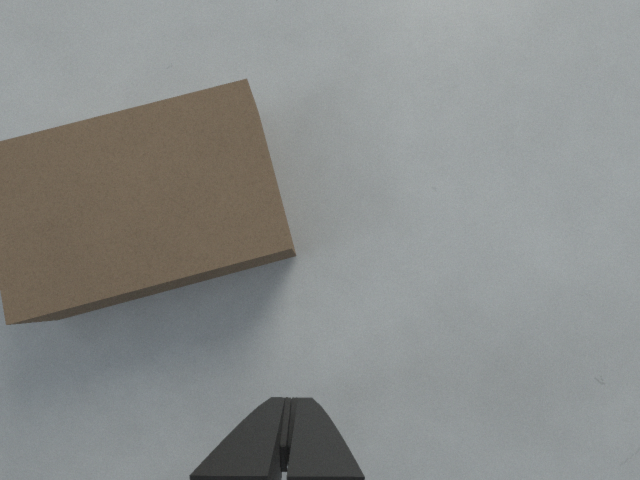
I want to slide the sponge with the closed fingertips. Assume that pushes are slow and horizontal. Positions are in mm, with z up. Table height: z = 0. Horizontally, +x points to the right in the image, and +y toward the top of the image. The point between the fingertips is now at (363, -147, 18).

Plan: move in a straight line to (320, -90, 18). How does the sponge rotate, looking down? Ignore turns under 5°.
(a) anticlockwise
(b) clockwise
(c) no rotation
c
